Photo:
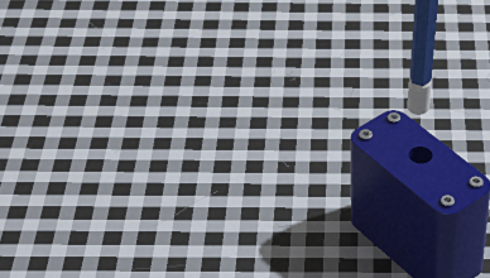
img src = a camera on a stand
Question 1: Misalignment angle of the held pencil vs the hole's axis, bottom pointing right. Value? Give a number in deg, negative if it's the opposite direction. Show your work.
Bottom at x=418, y=108
30 mm back along its center line: x=423, y=45
If it were straight, that would be at x=421, y=41
The difference has a component of 2.0 px right
At about 3.08 px/mm, that's 2.0 / 3.08 = 0.6 mm
Its top leans asin(0.6 / 30) = 1° that way, so its bottom points left
=> -1

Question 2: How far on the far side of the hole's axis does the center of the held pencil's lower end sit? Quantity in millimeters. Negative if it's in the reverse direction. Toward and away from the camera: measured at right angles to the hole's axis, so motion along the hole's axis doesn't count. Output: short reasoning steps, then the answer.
Bottom at x=418, y=108, hole at x=420, y=155
Gap along the axis ≈ 23.3 mm
Pushed straight in, it lands at x=415, y=156
Its miss has a component of 2.2 px towards the camera
Scale that way ≈ 2.0 px/mm
Offset = 2.2 / 2.0 = 1.1 mm
=> -1.1

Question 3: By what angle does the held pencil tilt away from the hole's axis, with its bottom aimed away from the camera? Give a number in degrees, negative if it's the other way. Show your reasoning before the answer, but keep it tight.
If it were straight, the held pencil would be seen about 47° from end-on
It's seen about 43° from end-on
Its top leans 47 - 43 = 4° towards the camera, so its bottom points away from the camera
=> 4

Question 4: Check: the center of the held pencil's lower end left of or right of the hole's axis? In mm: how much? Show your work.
Bottom at x=418, y=108, hole at x=420, y=155
Gap along the axis ≈ 23.3 mm
Pushed straight in, it lands at x=415, y=156
Its miss has a component of 4.6 px left
Scale that way ≈ 2.82 px/mm
Offset = 4.6 / 2.82 = 1.6 mm
=> 1.6 mm left

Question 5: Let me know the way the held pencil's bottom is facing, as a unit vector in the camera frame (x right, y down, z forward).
[-0.04, 0.67, 0.74]

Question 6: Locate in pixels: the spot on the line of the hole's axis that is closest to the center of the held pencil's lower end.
x=422, y=106
